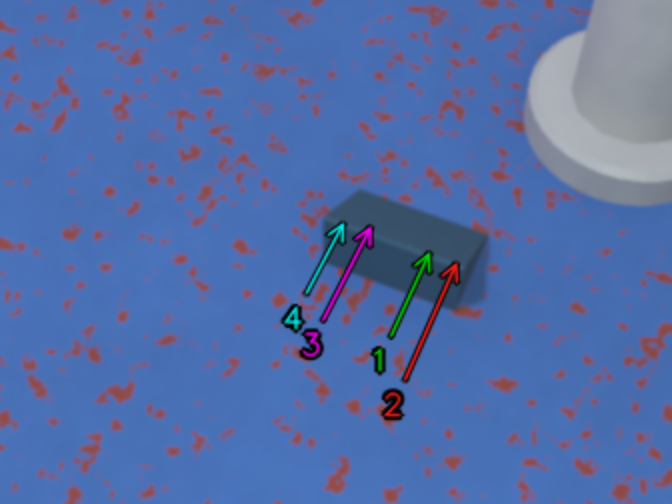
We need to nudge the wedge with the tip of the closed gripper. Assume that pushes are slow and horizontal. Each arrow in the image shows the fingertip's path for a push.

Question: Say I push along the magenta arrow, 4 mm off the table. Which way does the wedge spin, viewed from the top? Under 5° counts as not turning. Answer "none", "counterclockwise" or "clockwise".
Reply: clockwise
